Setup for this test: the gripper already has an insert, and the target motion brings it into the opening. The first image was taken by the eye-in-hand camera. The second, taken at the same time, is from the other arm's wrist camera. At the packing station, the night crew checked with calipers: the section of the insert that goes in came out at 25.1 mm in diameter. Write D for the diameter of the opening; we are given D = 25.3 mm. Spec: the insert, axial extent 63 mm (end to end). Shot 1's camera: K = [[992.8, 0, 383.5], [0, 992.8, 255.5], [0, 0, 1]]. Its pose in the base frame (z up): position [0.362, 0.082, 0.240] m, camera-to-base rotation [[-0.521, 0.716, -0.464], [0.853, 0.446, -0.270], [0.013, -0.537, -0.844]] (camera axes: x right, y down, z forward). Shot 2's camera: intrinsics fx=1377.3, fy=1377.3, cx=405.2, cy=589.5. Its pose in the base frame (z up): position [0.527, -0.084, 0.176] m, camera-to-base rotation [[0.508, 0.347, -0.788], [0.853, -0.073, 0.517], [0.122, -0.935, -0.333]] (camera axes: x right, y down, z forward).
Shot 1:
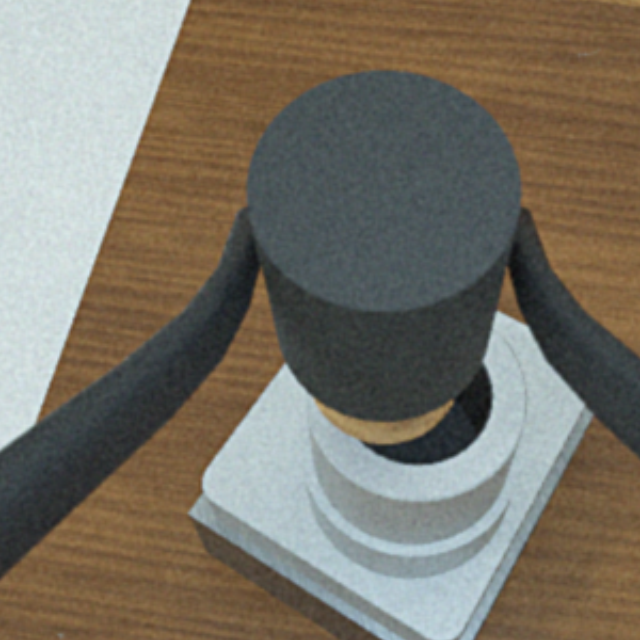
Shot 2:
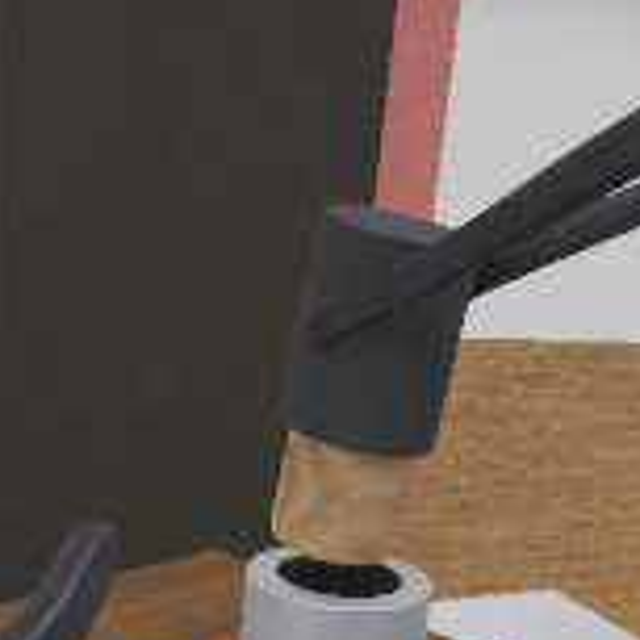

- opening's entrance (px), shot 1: (416, 392)
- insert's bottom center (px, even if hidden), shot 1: (383, 370)
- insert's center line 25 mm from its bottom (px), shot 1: (383, 313)
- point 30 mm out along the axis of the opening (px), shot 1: (425, 305)
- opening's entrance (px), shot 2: (340, 575)
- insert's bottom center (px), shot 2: (331, 539)
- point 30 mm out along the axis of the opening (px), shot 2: (356, 432)
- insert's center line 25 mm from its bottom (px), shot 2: (358, 421)
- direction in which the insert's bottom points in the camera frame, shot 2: [-0.23, 0.89, 0.39]
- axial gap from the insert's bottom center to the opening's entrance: 9.1 mm
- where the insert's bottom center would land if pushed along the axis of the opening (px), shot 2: (327, 582)
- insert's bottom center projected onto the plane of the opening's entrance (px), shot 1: (383, 393)
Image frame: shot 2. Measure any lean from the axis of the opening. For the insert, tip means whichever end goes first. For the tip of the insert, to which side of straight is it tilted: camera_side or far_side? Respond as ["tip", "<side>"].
["tip", "far_side"]
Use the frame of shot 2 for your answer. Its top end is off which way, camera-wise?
Toward the camera.
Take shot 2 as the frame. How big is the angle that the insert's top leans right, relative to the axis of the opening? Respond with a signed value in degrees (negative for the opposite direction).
+6
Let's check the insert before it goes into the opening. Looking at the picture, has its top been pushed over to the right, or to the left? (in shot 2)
Right
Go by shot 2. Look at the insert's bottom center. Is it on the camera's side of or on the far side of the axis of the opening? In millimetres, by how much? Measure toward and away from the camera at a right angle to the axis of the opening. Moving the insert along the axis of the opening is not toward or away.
5.2 mm to the camera's side
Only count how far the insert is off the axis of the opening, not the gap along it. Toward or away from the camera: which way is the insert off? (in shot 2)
Toward the camera
